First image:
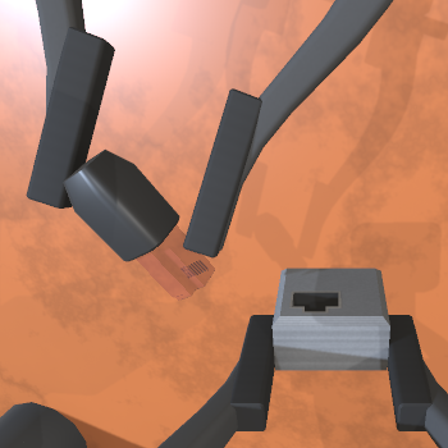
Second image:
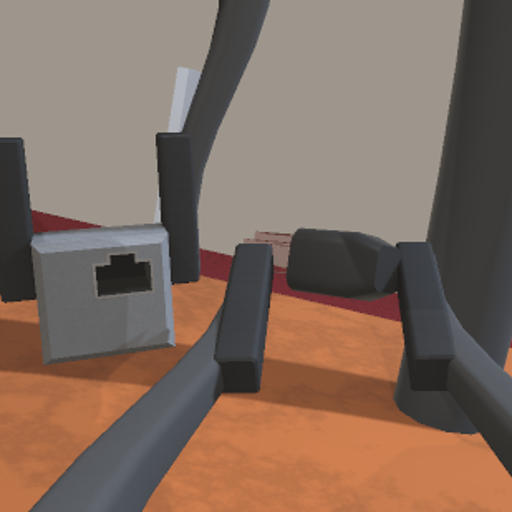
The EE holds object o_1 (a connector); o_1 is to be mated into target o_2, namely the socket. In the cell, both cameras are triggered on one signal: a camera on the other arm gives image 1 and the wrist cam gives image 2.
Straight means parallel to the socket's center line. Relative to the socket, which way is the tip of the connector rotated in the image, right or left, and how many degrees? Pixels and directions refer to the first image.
Right, 32 degrees
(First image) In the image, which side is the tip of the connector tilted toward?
Right
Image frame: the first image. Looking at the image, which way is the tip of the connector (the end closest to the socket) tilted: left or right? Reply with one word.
right
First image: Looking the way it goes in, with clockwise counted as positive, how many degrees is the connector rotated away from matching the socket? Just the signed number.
+17
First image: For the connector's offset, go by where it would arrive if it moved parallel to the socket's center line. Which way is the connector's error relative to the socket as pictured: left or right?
Left
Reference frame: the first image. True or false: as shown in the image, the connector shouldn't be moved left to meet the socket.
True
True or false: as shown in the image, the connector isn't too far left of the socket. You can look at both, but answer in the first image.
False
